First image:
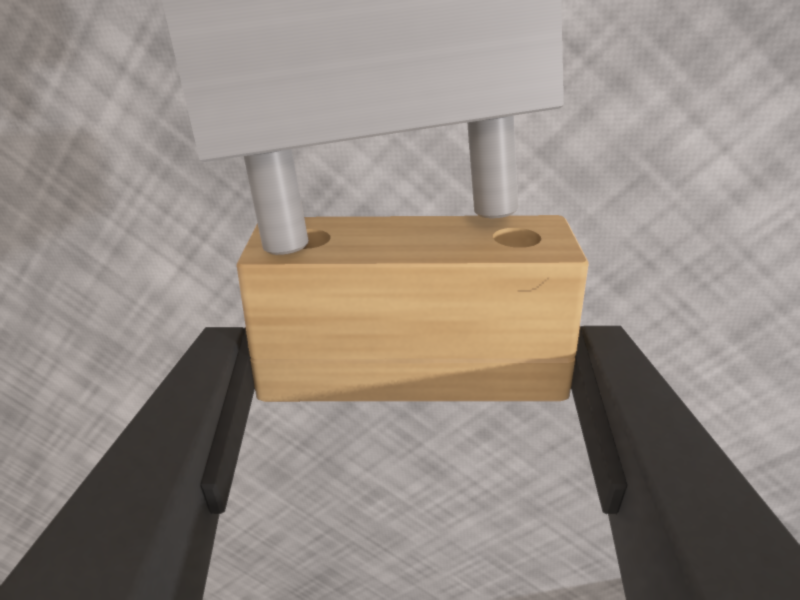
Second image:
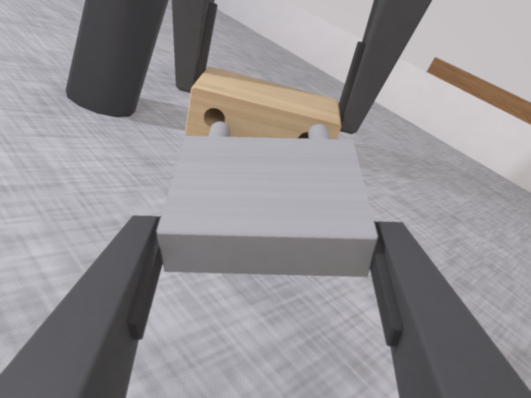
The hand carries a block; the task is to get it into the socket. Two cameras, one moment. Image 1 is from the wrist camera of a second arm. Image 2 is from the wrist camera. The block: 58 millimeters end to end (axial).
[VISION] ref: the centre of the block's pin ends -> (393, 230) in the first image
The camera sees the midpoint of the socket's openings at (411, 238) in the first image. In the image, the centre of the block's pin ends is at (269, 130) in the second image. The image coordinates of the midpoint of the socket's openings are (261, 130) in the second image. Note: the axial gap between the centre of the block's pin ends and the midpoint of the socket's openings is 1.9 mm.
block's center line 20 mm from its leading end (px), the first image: (376, 96)
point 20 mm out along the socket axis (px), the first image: (411, 109)
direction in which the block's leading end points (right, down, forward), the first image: [0.12, 0.91, 0.39]
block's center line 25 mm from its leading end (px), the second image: (268, 174)
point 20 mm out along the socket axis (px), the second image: (254, 155)
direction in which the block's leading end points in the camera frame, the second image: [0.02, -0.63, 0.78]
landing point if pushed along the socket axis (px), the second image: (270, 128)
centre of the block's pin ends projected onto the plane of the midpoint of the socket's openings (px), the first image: (393, 241)

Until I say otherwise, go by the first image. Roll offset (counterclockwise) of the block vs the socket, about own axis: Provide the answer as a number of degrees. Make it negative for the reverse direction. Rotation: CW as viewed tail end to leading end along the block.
12

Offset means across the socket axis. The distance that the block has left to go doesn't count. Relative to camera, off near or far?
Near

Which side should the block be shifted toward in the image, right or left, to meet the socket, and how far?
Right, 2.8 mm

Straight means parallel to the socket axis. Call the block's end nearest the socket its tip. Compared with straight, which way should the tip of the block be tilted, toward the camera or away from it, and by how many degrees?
Away from the camera, 7°
